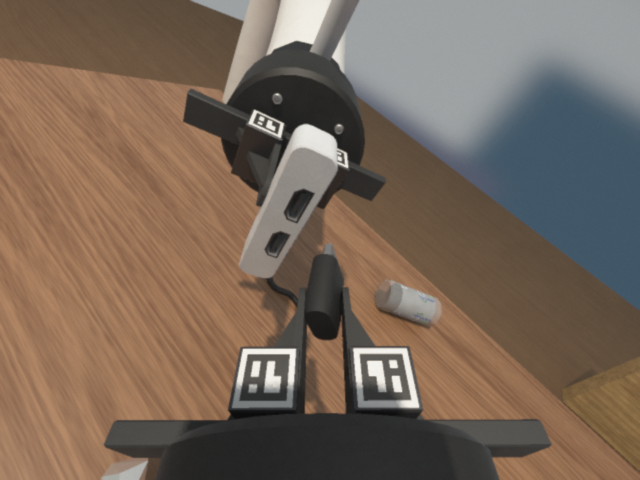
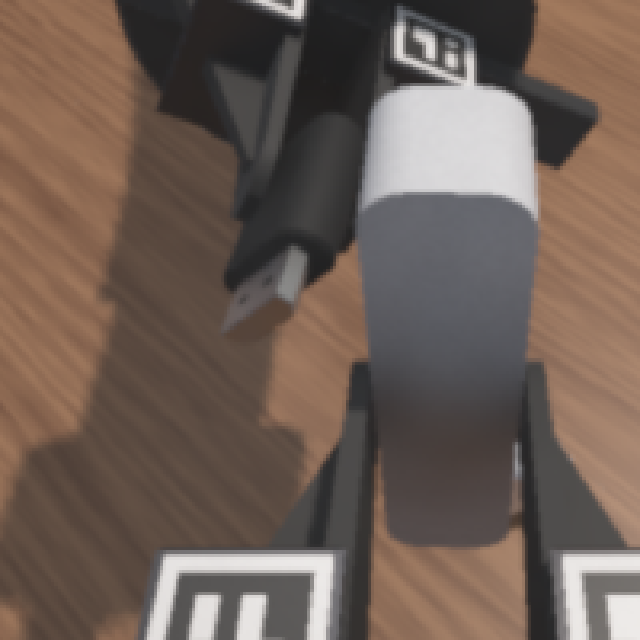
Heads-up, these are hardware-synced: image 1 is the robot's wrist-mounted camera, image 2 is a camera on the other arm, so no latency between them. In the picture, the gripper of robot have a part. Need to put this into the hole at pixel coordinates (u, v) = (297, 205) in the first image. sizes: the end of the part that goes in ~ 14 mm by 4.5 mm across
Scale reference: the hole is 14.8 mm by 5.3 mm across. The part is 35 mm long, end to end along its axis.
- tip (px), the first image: [331, 255]
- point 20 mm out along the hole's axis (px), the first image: [292, 243]
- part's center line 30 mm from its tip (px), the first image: [322, 313]
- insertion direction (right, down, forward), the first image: [0.03, -0.70, 0.71]
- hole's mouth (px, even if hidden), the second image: [433, 239]
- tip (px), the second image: [260, 323]
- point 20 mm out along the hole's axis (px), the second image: [438, 131]
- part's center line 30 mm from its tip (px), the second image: [311, 173]
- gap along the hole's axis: 1 mm
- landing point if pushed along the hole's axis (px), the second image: [259, 326]
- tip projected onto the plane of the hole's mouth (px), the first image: [331, 254]
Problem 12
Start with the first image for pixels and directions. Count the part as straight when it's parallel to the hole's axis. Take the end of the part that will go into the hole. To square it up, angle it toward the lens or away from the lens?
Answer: Toward the lens
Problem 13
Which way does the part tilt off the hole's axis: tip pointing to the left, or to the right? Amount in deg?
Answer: right, 5.6°
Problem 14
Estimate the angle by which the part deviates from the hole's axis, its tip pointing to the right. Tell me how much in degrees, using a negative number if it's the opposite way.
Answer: 5.6
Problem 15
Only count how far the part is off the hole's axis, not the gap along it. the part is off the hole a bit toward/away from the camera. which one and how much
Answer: away, 26 mm
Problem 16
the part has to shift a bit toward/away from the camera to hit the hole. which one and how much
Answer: toward, 26 mm
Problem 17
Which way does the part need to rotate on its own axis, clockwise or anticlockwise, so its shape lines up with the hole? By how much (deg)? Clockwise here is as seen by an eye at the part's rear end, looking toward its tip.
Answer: clockwise, 42.4°
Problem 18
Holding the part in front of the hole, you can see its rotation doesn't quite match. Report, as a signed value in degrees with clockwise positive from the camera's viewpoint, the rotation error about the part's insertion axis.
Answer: -42.4 degrees
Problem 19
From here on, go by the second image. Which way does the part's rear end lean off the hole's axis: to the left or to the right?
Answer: right
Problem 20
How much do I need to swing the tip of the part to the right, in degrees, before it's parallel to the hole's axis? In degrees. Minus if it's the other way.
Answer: 6.0
